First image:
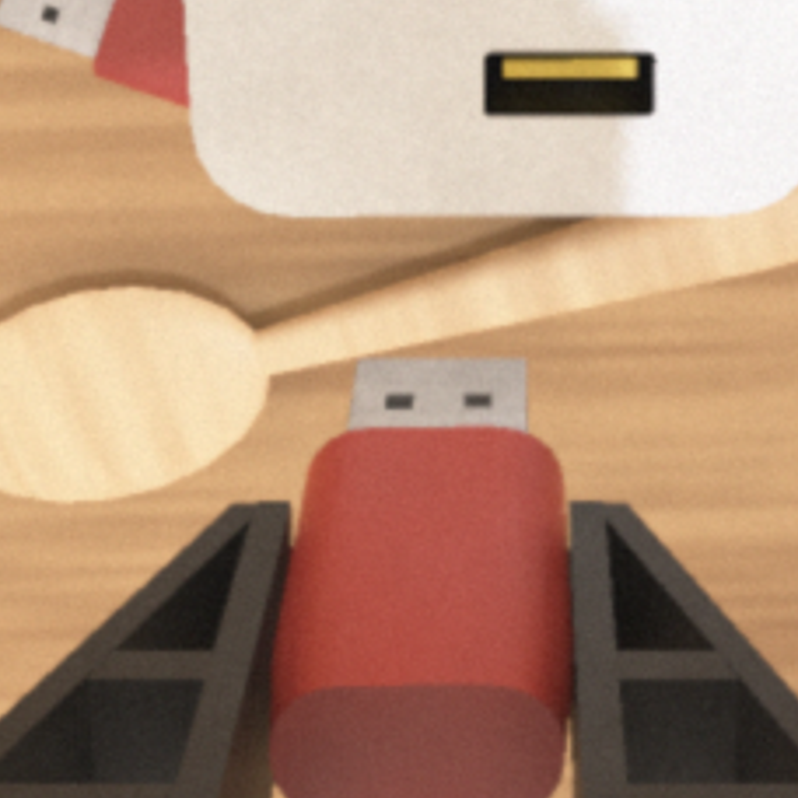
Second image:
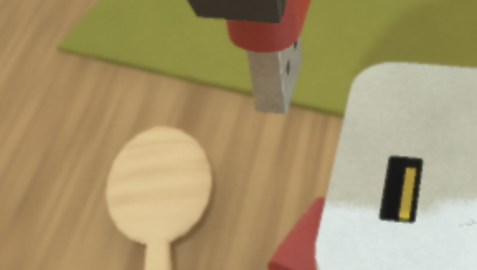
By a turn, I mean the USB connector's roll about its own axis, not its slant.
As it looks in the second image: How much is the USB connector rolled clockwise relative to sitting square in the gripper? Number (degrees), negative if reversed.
0
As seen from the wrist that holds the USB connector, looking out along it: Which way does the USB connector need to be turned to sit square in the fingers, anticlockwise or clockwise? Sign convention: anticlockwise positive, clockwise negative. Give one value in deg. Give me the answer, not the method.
0
